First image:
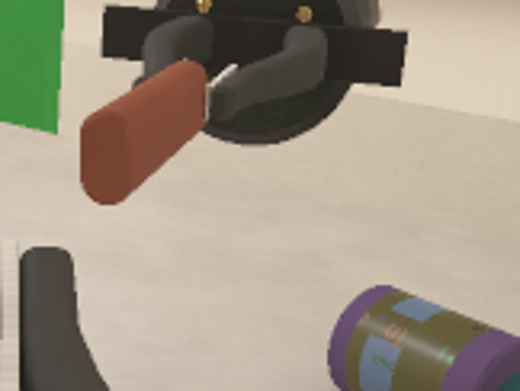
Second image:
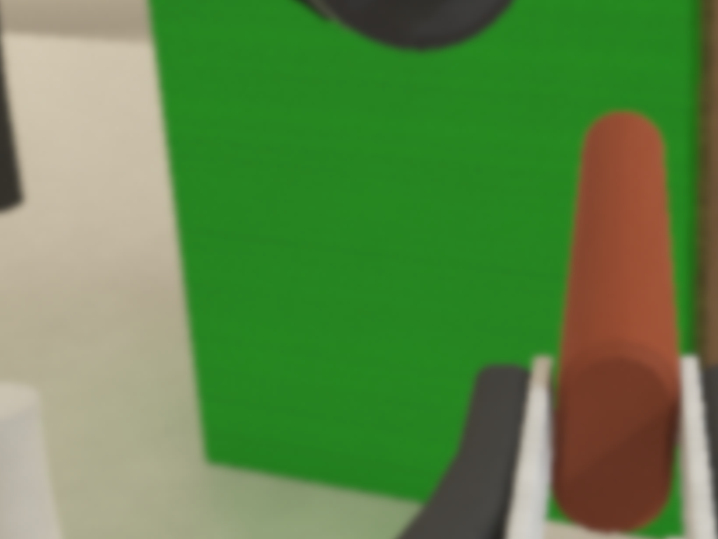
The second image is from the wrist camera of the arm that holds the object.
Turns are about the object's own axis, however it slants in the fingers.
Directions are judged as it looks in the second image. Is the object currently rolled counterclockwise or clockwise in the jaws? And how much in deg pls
Clockwise, 5°
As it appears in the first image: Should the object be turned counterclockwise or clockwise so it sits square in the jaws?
Clockwise
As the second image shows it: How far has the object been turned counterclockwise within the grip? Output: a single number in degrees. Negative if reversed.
-5
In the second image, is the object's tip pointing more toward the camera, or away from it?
Away
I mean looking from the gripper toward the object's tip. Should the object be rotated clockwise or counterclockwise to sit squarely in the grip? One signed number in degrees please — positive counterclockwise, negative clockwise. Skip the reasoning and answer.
5
